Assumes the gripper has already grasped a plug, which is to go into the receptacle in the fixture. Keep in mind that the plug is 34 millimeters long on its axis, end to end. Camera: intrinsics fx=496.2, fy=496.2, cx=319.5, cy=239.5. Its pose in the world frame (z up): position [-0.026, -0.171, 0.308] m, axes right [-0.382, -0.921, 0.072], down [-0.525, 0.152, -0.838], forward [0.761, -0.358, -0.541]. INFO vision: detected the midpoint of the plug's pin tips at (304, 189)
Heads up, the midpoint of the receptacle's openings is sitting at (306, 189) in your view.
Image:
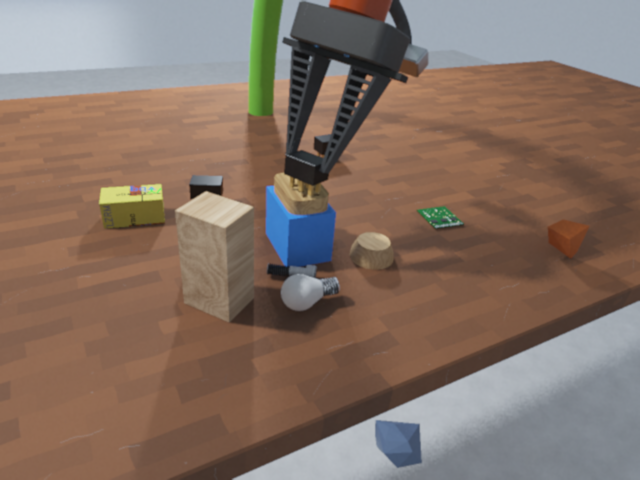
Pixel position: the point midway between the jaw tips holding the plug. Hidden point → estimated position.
(307, 164)
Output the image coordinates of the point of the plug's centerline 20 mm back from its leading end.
(306, 170)
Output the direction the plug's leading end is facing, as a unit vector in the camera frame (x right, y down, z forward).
[-0.12, 0.87, 0.48]
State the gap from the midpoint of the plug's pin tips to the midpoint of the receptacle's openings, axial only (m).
0.0022 m
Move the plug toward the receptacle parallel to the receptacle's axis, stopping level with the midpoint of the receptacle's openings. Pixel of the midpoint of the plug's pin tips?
(304, 191)
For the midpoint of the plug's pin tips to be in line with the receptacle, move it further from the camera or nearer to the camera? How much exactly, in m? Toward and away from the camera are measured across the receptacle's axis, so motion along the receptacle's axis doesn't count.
Hard to tell from this view: somewhere between 0.0030 m nearer and 0.0070 m further. I'd look again from closer, or from another side.
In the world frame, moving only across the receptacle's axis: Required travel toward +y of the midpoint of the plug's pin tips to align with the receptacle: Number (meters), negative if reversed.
-0.0031
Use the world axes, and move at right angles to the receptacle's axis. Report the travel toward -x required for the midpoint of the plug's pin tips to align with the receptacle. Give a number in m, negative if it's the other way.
-0.0028
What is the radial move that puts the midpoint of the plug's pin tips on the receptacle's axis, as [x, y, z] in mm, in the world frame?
[2.8, -3.1, 0.0]
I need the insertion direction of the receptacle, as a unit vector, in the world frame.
[0.00, 0.00, -1.00]
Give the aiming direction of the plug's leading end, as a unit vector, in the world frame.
[-0.04, 0.06, -1.00]
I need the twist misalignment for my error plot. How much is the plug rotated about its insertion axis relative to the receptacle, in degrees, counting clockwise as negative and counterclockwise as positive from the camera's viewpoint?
30°
